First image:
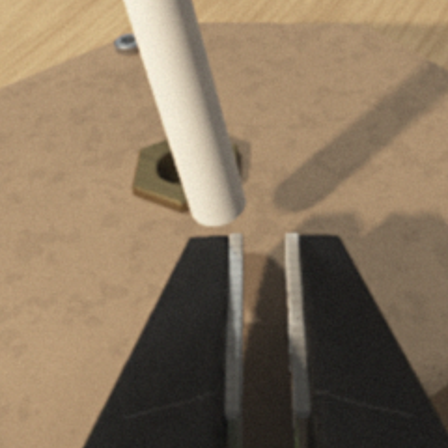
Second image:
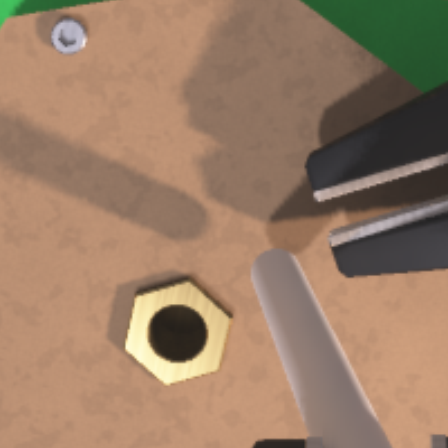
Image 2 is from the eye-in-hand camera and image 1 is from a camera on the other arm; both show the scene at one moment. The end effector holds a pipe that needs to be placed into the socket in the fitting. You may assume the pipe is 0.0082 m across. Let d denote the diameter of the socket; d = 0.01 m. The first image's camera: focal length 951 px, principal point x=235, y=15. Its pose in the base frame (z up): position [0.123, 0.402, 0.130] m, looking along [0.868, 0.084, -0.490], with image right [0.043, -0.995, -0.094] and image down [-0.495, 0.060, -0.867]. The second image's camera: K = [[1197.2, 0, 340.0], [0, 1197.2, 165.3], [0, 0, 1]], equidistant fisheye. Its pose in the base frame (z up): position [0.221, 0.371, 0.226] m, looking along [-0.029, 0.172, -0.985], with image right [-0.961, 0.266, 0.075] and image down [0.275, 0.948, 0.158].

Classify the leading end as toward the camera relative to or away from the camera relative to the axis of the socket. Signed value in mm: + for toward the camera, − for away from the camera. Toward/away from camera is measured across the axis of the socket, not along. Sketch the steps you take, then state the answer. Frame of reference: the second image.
The second image: leading end at x=275, y=272, socket at x=177, y=333
The first image: leading end at x=218, y=205, socket at x=185, y=163
Let g be the gap along the axis, d the offset away from the second image's camera, and s the offset to the right in the second image
s ≈ 15.7 mm
In the second image it looks -12.9 mm out along the axis: 0.3 g + 0.95 d - 0.12 s = -12.9
In the first image it looks -6.7 mm out along the axis: 0.79 g + 0.31 d - 0.53 s = -6.7
Solving: g = 7.5 mm, d = -14.0 mm
Answer: +14.0
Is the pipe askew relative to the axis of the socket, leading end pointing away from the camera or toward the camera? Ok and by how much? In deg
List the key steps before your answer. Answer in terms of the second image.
Leading end at x=275, y=272
50 mm back along its center line: x=330, y=397
If it were straight, that would be at x=284, y=372
The difference has a component of 24.1 px away from the camera
At about 7.62 px/mm, that's 24.1 / 7.62 = 3.2 mm
Its back end leans asin(3.2 / 50) = 4° that way, so its leading end points toward the camera
Answer: 4° toward
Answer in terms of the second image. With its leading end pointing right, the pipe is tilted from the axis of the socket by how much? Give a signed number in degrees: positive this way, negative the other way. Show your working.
Leading end at x=275, y=272
50 mm back along its center line: x=330, y=397
If it were straight, that would be at x=284, y=372
The difference has a component of 47.5 px right
At about 8.1 px/mm, that's 47.5 / 8.1 = 5.9 mm
Its back end leans asin(5.9 / 50) = 7° that way, so its leading end points left
Answer: -7
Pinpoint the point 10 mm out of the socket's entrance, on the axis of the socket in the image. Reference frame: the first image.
x=178, y=115
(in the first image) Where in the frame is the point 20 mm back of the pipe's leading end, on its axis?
x=188, y=101
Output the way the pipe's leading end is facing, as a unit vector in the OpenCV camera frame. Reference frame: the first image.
[0.20, 0.81, 0.55]
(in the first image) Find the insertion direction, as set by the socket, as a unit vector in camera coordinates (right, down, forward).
[0.09, 0.87, 0.49]
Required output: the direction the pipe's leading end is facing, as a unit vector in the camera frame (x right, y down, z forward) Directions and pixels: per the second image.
[-0.19, -0.23, 0.96]
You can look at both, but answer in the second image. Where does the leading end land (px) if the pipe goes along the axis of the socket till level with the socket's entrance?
x=274, y=261
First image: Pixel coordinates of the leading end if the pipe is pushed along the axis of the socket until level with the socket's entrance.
x=223, y=243
